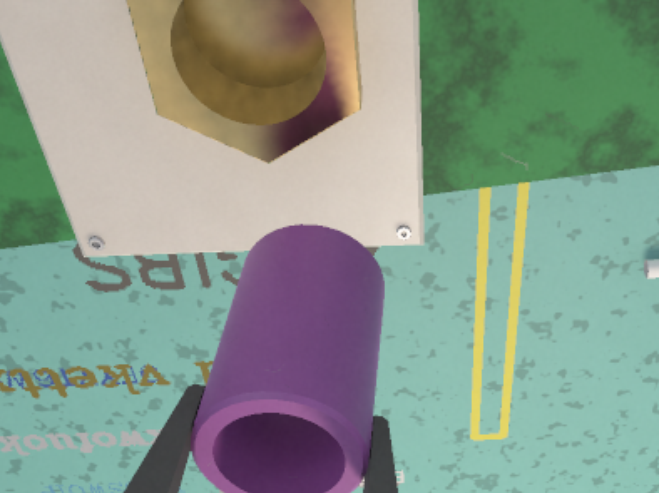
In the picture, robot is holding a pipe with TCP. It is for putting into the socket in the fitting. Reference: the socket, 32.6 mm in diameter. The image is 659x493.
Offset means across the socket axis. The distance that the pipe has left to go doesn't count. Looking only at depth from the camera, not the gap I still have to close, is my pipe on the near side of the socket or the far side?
It's on the far side.

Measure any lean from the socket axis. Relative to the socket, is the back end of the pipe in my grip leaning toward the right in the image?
No

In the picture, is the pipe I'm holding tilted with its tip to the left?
No

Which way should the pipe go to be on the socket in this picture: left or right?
left

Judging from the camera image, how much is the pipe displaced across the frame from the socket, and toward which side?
20.1 mm toward the right
